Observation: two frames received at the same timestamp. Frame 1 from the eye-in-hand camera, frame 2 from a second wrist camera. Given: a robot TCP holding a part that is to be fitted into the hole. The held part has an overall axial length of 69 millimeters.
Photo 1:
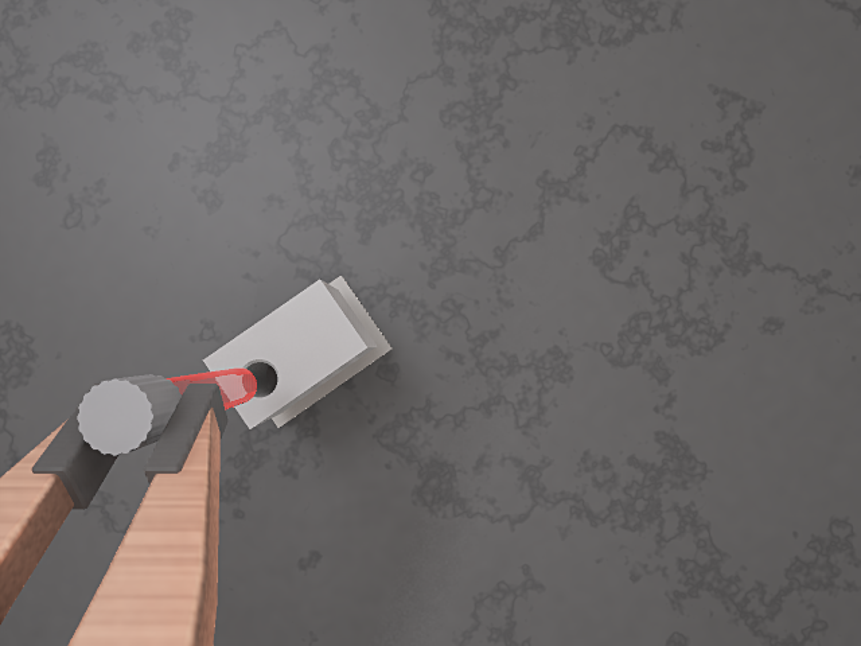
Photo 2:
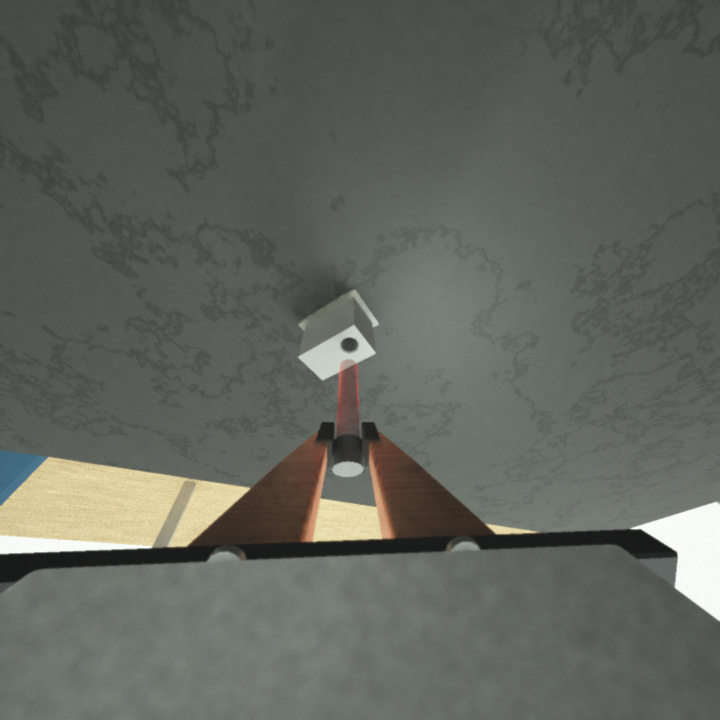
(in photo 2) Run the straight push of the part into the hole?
Yes. It's lined up and straight, so slide it straight in.
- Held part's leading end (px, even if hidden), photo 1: [239, 385]
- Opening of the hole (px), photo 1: [259, 380]
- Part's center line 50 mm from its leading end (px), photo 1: [164, 404]
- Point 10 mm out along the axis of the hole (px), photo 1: [250, 382]
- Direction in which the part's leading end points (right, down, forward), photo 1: [0.00, 0.04, 1.00]
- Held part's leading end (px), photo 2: [348, 365]
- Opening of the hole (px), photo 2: [349, 345]
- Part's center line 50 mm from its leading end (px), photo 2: [348, 431]
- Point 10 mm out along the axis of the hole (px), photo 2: [349, 354]
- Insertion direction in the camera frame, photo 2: [-0.05, -0.65, 0.76]
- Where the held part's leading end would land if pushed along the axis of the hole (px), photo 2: [348, 345]
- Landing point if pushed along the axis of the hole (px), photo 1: [260, 380]
